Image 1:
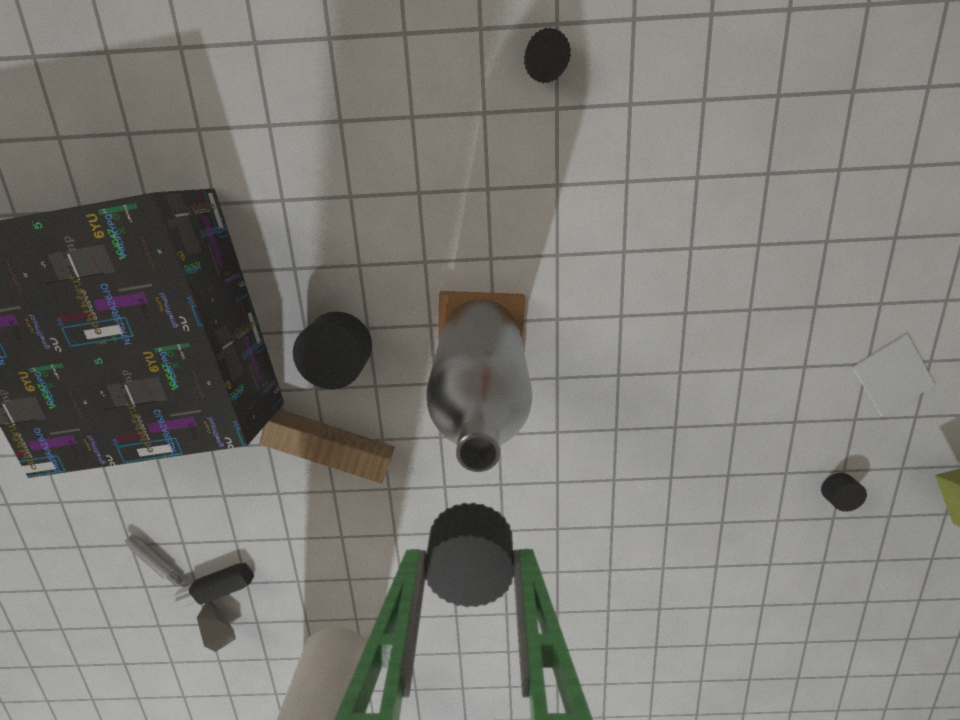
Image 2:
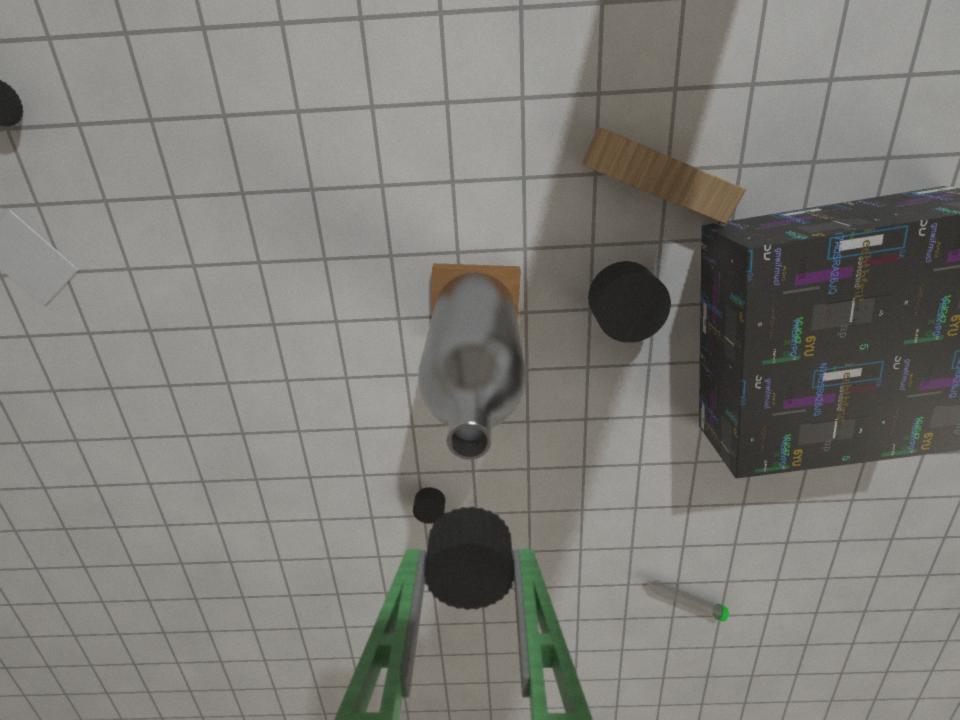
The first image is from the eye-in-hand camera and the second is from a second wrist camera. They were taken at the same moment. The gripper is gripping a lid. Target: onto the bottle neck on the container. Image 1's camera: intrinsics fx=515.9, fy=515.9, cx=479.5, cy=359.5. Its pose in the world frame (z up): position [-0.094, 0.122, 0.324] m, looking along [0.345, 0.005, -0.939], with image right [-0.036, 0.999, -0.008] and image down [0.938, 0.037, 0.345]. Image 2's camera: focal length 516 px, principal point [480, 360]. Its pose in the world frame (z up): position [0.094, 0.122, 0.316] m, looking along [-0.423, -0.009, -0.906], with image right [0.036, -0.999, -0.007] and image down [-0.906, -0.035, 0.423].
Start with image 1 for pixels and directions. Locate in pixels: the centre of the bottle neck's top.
[478, 453]

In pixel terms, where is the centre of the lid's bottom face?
[471, 537]

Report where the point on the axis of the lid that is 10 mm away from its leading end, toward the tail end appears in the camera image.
[469, 565]

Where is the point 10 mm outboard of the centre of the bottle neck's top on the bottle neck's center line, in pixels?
[477, 469]

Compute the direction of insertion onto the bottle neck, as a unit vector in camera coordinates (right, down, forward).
[0.01, -0.34, 0.94]

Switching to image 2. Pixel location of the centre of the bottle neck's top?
[469, 441]

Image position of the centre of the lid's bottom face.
[469, 539]

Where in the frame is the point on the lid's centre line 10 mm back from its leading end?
[469, 569]

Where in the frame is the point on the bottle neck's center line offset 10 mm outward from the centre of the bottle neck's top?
[468, 459]

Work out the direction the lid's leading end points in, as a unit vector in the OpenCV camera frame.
[-0.01, -0.41, 0.91]

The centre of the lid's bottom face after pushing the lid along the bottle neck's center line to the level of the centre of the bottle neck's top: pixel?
[473, 443]

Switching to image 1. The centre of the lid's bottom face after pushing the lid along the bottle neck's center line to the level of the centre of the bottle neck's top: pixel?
[474, 451]

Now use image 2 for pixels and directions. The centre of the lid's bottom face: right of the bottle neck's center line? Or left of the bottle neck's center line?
right

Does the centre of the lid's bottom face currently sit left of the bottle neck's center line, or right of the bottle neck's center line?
right

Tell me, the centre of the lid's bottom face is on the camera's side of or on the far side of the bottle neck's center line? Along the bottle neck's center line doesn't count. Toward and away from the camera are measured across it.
far side
